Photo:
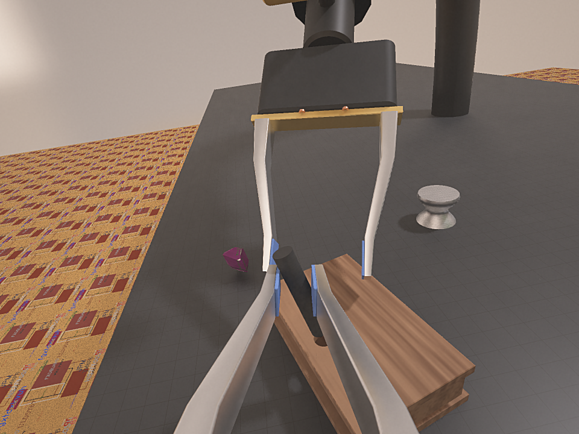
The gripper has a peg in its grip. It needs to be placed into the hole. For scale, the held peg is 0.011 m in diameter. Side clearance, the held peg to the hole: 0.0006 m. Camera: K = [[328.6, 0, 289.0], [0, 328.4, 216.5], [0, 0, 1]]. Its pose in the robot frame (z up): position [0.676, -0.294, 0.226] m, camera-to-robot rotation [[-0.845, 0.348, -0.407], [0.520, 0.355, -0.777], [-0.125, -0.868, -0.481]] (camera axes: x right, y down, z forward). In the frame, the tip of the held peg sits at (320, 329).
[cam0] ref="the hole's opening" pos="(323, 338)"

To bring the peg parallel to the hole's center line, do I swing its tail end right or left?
right
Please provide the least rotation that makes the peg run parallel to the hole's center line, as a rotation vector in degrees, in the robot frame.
[-13, -11, 0]
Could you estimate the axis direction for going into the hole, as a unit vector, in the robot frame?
[0.00, 0.00, -1.00]
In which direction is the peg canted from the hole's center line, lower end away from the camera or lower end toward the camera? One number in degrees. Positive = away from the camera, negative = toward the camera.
-5.1
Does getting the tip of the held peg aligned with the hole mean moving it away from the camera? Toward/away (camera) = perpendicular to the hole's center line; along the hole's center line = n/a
yes
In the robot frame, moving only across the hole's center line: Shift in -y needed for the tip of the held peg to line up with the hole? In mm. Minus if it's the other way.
6.1
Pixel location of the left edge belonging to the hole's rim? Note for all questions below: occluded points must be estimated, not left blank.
(313, 339)
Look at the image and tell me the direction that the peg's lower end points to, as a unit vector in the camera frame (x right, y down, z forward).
[0.39, 0.84, 0.37]
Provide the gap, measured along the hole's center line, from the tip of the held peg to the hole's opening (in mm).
16.6 mm
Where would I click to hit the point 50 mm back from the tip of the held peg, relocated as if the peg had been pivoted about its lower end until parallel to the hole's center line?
(312, 258)
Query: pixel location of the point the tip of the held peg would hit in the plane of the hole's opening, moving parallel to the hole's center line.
(322, 349)
